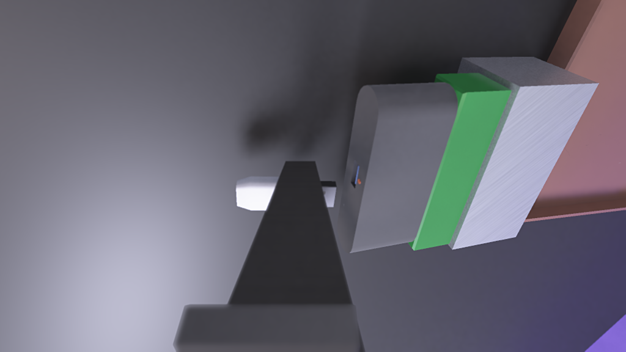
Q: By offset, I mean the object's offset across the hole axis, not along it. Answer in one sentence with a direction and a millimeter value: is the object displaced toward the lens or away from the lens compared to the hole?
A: It is displaced 4.6 mm away from the lens.

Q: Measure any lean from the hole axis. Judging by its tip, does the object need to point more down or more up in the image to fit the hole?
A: up

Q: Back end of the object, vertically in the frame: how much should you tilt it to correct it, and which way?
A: 8°, down

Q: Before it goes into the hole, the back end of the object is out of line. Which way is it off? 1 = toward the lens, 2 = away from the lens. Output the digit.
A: 2

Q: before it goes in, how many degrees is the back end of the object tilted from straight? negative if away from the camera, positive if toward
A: -10°

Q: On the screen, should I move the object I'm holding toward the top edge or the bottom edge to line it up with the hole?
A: top
